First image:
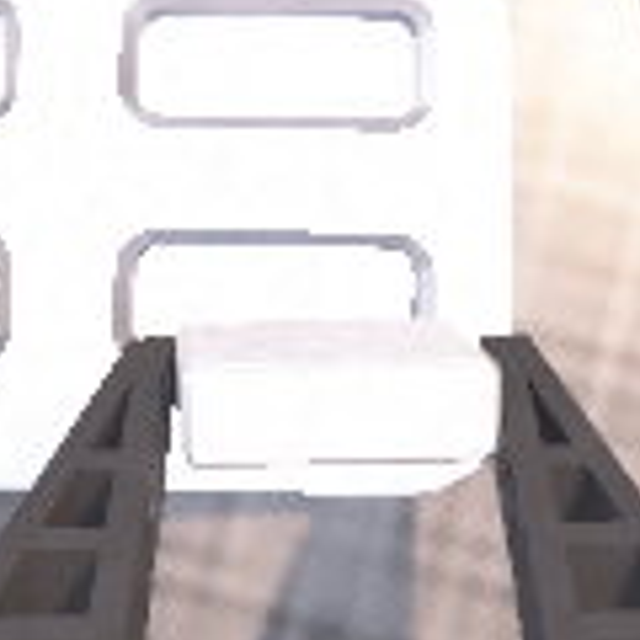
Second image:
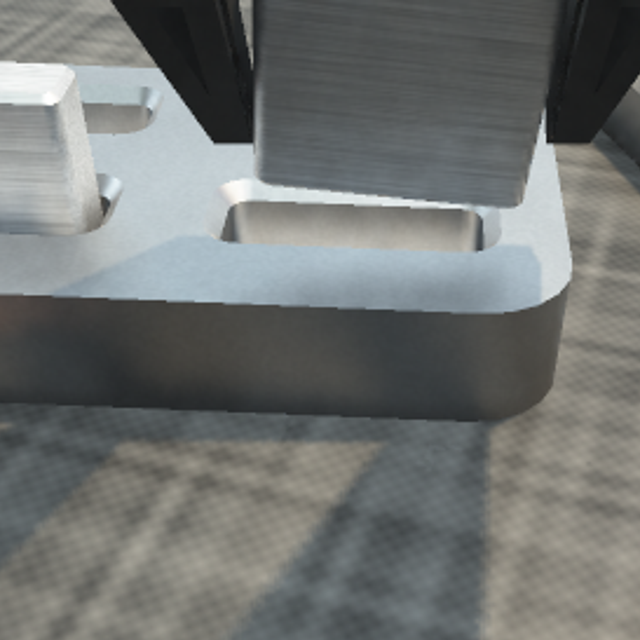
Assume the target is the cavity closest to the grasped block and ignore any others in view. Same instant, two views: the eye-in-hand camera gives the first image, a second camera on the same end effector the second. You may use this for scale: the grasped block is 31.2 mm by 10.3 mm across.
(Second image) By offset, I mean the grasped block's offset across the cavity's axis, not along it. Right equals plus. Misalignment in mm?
4.4 mm
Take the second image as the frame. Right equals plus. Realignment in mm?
-4.4 mm
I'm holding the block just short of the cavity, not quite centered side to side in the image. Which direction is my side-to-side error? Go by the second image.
Rightward.
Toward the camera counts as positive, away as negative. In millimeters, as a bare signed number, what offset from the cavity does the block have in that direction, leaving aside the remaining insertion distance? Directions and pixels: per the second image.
6.8
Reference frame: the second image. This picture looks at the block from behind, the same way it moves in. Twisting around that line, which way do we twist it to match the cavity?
Clockwise.
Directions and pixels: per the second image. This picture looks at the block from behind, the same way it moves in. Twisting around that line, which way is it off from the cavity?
Counterclockwise.
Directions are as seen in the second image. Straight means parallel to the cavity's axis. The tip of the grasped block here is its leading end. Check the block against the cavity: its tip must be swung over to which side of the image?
Right
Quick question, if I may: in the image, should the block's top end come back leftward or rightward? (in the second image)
It should come back 4° leftward.
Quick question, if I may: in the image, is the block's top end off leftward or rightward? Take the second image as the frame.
It is off 4° rightward.
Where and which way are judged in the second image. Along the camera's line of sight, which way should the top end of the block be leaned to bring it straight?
Away from the camera
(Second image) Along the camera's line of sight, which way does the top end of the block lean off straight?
Toward the camera
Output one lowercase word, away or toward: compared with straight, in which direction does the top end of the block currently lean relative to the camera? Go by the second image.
toward
